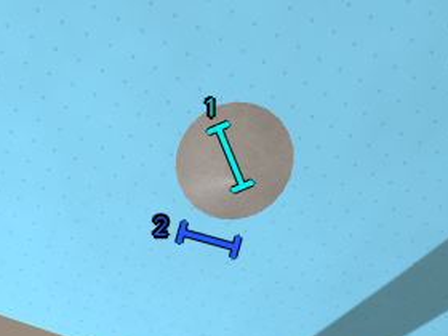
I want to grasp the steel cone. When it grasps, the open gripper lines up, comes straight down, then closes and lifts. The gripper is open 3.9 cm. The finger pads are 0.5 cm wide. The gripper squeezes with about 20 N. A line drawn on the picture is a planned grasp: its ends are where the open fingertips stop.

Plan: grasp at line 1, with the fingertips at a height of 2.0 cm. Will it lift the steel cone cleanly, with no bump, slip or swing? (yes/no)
no
